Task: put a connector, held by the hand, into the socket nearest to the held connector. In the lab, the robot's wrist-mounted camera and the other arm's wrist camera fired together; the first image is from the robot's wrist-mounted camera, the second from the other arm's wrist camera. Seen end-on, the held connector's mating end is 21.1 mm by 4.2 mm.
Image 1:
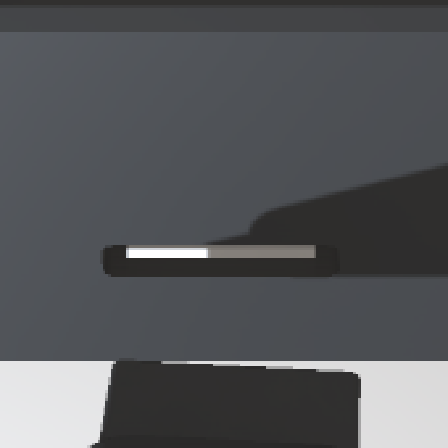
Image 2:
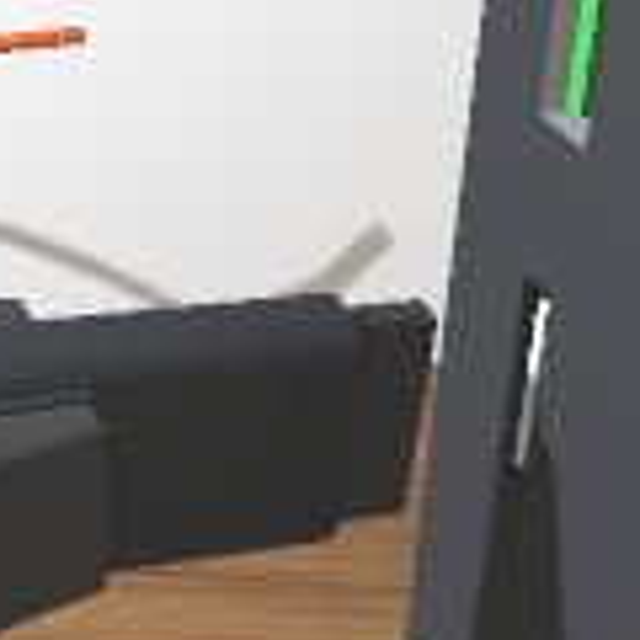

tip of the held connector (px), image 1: [236, 377]
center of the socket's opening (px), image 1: [220, 261]
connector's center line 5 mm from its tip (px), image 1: [231, 433]
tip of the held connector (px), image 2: [412, 409]
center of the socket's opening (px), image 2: [522, 387]
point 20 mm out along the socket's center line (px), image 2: [324, 423]
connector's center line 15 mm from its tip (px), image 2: [260, 427]
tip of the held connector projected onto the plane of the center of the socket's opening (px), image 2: [509, 391]
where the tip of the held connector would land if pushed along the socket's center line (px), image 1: [239, 275]
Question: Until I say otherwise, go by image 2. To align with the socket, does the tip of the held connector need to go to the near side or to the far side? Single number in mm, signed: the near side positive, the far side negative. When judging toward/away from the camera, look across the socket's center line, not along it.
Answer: 2.7
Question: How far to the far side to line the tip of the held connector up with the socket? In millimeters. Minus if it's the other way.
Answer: -2.7
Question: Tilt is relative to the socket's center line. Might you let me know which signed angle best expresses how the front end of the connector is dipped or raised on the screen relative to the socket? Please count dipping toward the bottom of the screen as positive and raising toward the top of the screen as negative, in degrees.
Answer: +3.1°
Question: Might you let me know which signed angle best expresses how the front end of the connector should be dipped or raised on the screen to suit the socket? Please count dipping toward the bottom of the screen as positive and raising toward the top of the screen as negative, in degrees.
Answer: -3.1°
